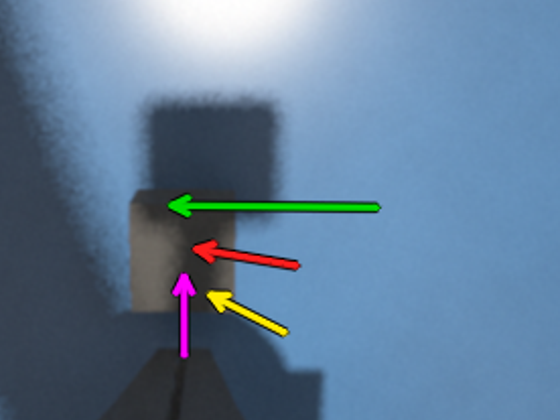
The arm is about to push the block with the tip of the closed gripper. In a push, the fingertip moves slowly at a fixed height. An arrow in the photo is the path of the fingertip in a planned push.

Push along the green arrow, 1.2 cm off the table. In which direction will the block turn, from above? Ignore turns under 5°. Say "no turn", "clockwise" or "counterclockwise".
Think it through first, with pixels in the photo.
The push goes from (376, 207) to (172, 205).
In the photo, it goes mostly left.
The center of mass is at (184, 248). Projected to the push's height, it's at (183, 253).
The push's line passes above the center of mass.
Pushing left, above the center of mass, turns it counterclockwise.
Answer: counterclockwise
